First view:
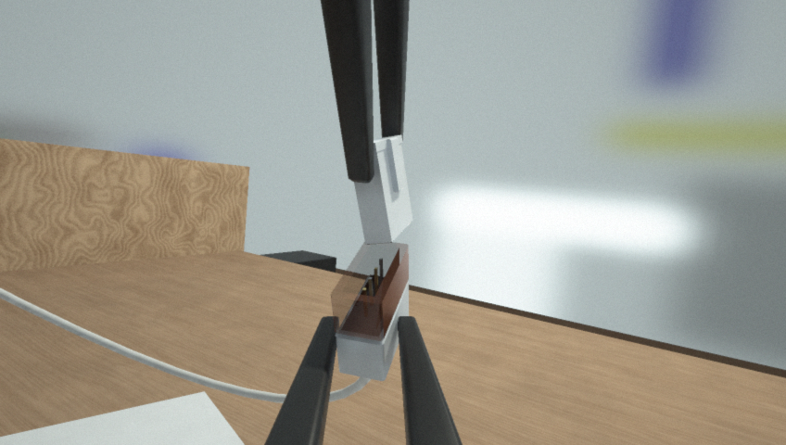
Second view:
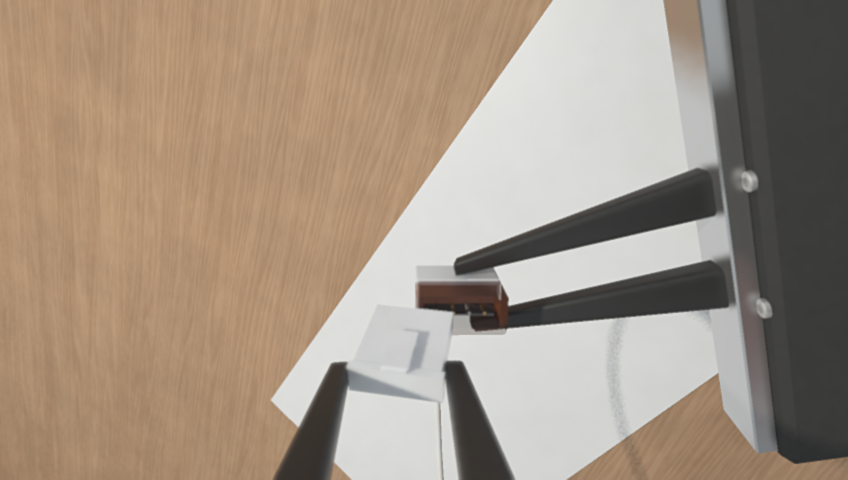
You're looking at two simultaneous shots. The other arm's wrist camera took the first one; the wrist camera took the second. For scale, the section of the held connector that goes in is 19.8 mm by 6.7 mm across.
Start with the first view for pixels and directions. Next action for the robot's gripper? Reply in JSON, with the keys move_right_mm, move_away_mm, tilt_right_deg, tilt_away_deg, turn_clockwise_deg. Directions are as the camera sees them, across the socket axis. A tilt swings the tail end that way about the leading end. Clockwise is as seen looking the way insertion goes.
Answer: {"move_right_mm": -4.8, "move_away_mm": -11.7, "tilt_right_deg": 7, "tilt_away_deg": -15, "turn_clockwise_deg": 0}
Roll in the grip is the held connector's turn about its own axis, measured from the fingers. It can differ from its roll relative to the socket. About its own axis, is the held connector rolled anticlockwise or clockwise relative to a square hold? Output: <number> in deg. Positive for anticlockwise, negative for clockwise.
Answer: 1
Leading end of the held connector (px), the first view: (390, 232)
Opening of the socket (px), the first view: (372, 267)
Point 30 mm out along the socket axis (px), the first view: (366, 144)
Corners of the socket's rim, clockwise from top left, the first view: (371, 243), (399, 247), (374, 296), (341, 291)
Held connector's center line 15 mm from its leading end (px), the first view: (381, 174)
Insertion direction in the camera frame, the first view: [0.02, 0.88, 0.47]
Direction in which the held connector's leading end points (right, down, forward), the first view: [0.16, 0.96, 0.23]
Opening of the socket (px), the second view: (462, 315)
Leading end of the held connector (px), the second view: (415, 317)
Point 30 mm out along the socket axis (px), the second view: (478, 382)
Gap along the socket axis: 2.8 mm
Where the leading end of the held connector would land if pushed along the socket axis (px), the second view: (415, 313)
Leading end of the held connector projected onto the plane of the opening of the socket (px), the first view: (391, 241)
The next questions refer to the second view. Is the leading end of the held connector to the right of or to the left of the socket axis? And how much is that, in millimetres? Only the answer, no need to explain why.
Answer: 12.3 mm left
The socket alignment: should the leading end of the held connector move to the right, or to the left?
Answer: Right
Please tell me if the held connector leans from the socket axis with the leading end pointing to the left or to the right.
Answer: Right
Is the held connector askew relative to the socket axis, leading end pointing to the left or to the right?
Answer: Right
